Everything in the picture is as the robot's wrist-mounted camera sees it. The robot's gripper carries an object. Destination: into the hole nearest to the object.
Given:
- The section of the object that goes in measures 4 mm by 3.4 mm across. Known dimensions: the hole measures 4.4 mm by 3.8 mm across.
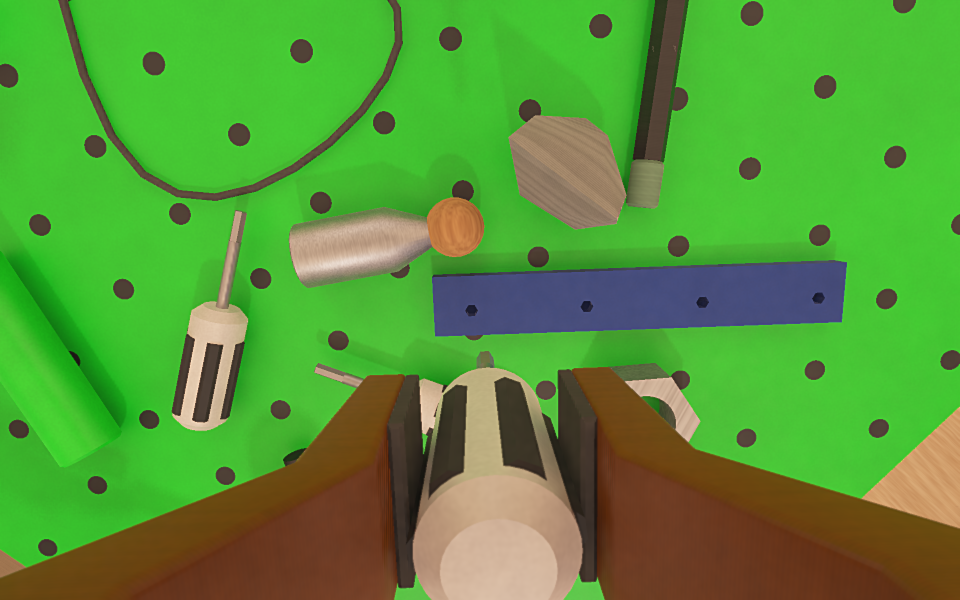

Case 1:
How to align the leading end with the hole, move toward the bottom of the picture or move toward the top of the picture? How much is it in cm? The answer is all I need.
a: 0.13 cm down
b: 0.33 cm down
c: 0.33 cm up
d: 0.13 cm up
a
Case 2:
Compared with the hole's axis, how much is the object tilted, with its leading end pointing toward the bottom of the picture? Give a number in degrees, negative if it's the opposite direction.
0
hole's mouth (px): x=471, y=310
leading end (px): x=484, y=358
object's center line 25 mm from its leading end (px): x=487, y=395
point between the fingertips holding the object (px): x=490, y=439
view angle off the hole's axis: 11°
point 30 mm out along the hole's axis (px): x=471, y=331
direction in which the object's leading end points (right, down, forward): [0.00, -0.19, 0.98]
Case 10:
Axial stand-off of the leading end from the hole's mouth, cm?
Can't tell exactly when looking along the axis: roughly 5.90 to 7.90 cm. A side view would help.
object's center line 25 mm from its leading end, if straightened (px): x=487, y=395
